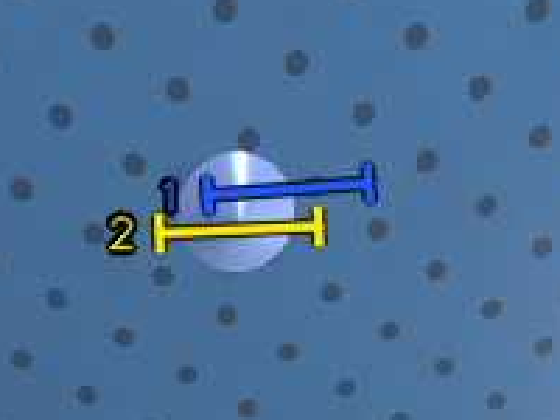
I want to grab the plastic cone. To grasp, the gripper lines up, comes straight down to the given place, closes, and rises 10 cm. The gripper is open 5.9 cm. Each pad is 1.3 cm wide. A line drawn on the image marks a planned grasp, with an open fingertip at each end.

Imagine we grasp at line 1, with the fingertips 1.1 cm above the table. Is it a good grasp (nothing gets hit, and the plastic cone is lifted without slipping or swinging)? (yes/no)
no
